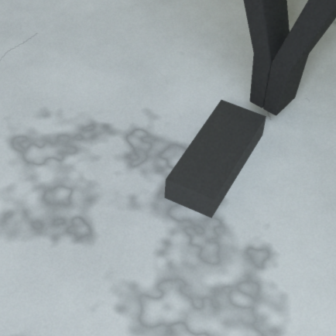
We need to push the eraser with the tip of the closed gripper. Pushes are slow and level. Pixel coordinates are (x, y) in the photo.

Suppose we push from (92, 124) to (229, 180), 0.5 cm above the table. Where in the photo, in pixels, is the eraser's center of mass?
(216, 156)

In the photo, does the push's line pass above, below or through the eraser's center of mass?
Below it

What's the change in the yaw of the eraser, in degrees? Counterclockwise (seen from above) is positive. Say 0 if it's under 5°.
46
